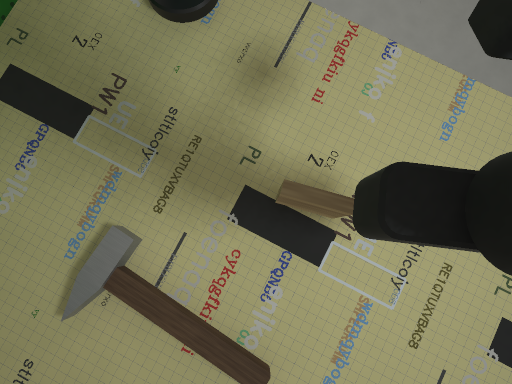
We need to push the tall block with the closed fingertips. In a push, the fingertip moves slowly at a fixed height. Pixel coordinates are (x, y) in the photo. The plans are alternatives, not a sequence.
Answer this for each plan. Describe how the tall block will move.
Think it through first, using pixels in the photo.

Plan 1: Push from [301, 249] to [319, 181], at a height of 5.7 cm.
Center of mass: [311, 201]
The push is 5.7 cm up, and the edge of the base is 0.7 cm past the center of mass.
Tipping takes table friction over about 0.1, and most tables have more.
Answer: It starts to tip over.

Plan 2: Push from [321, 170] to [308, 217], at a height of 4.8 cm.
Center of mass: [311, 201]
The push is 4.8 cm up, and the edge of the base is 0.7 cm past the center of mass.
Tipping takes table friction over about 0.1, and most tables have more.
Answer: It starts to tip over.
